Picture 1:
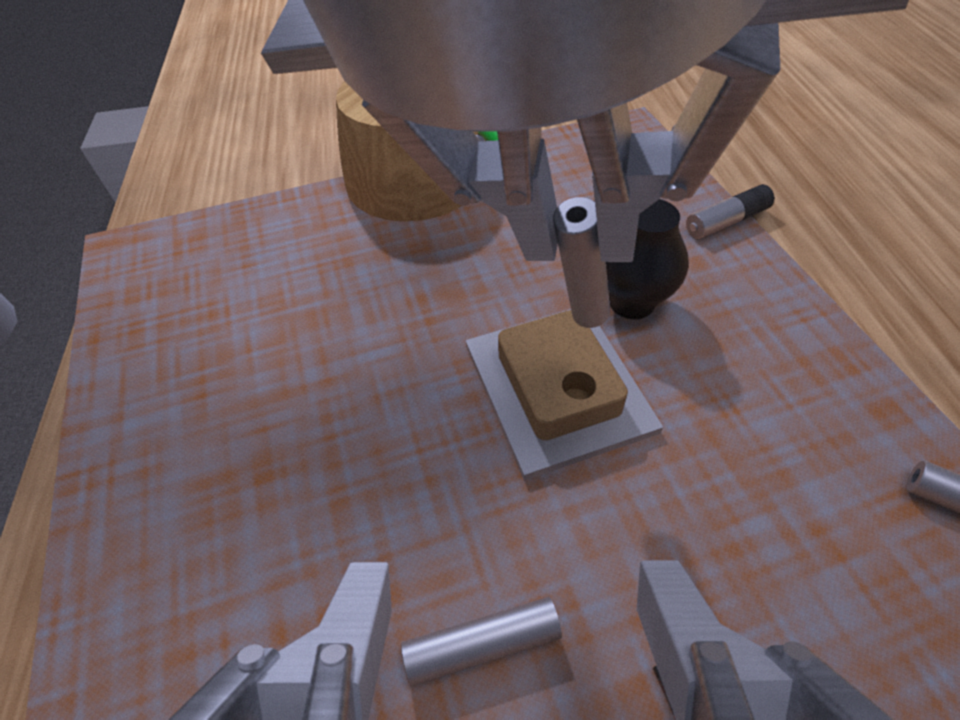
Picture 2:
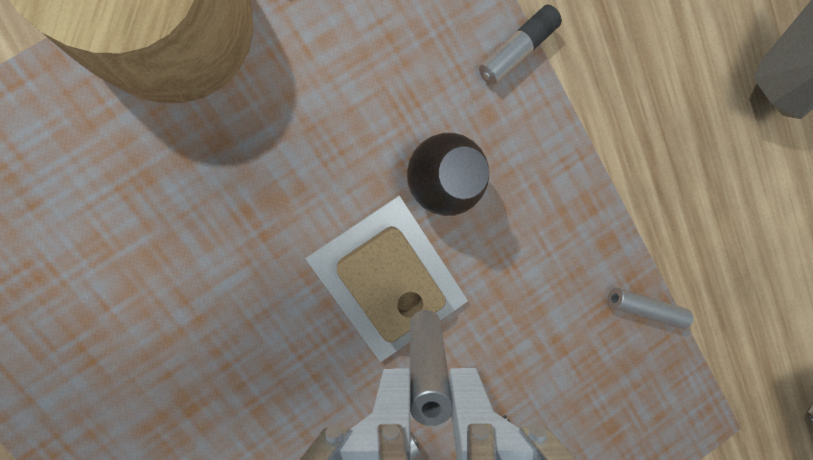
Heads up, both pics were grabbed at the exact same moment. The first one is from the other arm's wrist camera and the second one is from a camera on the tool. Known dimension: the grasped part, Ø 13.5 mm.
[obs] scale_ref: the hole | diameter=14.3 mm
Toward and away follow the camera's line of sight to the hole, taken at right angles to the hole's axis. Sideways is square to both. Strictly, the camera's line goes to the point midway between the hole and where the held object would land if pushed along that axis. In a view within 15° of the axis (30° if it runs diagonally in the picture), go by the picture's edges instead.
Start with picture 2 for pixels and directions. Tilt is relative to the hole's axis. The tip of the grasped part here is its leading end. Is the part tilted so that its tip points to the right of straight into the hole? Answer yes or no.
yes

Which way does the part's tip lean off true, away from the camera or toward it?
Toward

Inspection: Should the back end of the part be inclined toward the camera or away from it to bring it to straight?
The back end should be inclined 5° toward the camera.

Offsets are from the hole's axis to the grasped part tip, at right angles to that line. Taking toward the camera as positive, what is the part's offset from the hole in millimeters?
3.2 mm

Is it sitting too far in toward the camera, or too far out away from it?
Too far in toward the camera
